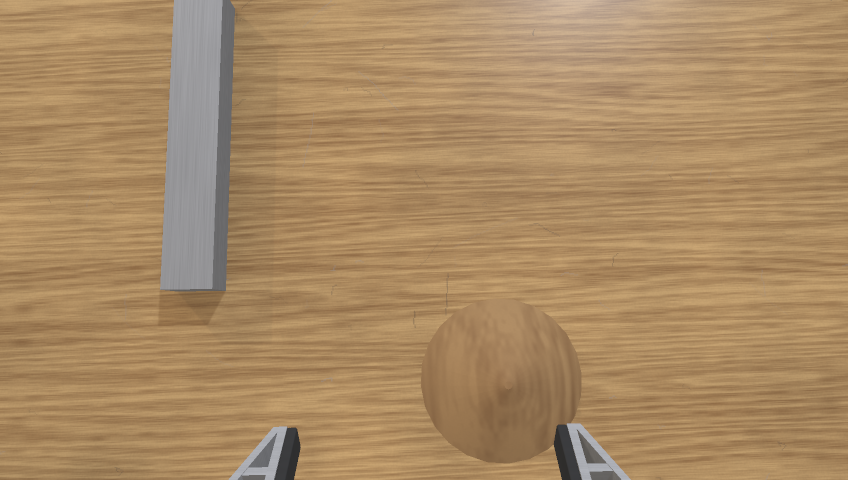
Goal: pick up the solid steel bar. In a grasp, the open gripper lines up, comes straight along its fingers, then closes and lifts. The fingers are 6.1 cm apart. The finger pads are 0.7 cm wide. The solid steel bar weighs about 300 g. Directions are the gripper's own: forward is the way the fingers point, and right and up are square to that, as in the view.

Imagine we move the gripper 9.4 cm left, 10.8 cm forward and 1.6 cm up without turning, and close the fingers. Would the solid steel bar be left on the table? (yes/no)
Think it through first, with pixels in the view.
Open fingertips: (100, 180) and (258, 178)
Their height above the table: 2.2 cm
Way in: clear.
Between the pads: nothing. They close 0.6 cm short of it.
Answer: yes
